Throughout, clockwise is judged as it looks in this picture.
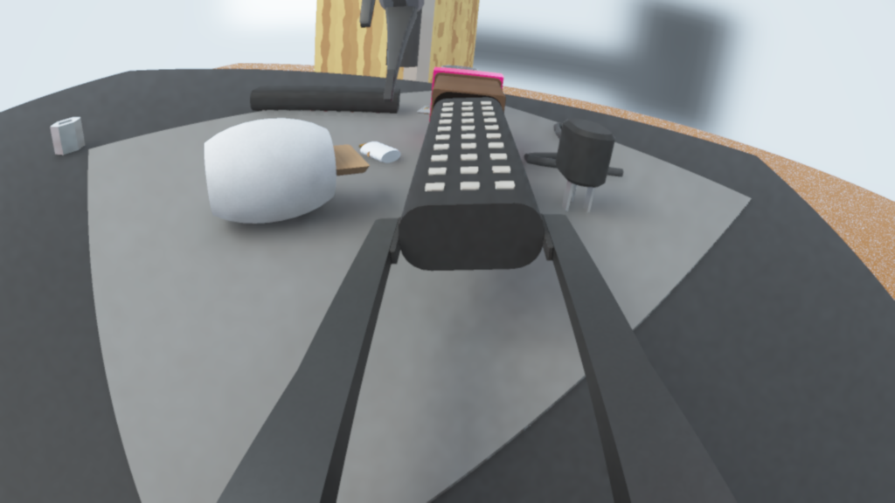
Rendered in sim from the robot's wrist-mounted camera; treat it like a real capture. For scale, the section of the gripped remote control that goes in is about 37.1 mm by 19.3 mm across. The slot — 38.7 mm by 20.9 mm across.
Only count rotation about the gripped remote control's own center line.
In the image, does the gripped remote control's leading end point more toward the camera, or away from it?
away
